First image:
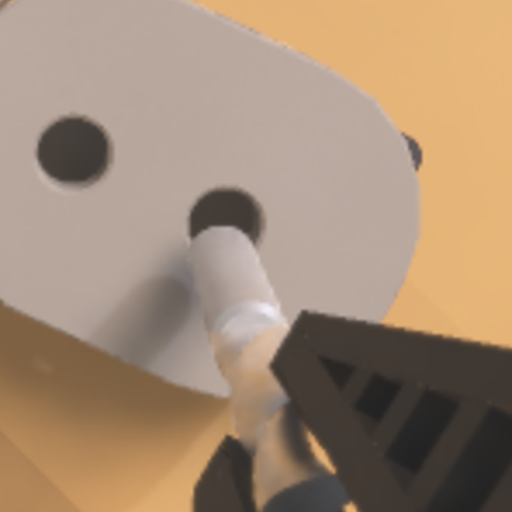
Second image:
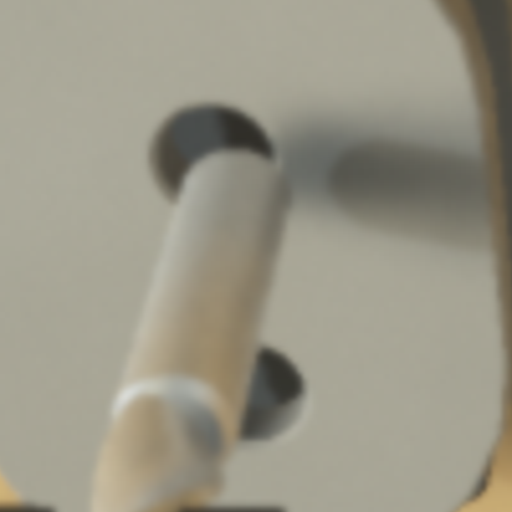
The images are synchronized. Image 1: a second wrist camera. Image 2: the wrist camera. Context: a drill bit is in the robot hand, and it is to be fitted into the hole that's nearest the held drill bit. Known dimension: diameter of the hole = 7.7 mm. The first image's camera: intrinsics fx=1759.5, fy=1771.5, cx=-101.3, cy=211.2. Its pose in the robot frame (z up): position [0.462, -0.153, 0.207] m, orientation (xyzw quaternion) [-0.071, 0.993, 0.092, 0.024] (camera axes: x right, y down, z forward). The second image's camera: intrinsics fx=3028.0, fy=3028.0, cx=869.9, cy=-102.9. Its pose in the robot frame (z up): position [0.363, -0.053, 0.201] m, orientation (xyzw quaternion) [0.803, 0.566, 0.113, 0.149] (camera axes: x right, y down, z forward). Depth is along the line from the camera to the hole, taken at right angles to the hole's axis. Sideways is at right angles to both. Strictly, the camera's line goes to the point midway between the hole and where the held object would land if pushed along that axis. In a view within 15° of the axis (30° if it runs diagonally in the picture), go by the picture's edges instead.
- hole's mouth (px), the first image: [224, 226]
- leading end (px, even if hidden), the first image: [220, 256]
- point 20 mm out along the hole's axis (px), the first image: [250, 265]
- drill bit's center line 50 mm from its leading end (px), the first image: [280, 422]
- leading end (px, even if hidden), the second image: [238, 193]
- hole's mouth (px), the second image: [214, 161]
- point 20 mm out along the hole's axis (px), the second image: [152, 311]
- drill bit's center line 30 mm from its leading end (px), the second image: [171, 442]
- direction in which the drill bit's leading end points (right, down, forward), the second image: [-0.07, -0.37, 0.93]
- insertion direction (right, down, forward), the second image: [-0.01, -0.37, 0.93]
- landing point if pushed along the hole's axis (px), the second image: [252, 158]
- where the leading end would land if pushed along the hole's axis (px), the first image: [215, 247]

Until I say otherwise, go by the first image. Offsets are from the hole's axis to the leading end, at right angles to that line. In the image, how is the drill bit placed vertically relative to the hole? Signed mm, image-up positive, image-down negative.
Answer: -2.3 mm

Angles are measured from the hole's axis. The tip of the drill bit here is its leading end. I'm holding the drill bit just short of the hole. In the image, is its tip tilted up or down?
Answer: Up

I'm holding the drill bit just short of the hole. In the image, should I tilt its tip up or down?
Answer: Down

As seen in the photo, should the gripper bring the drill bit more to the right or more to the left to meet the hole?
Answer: It should bring it more to the right.

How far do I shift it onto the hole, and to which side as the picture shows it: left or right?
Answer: 1.0 mm to the right

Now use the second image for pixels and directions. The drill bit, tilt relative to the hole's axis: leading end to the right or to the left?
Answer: left

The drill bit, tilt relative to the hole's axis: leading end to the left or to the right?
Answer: left

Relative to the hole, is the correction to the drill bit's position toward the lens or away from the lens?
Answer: Away from the lens

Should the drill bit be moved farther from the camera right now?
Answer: Yes
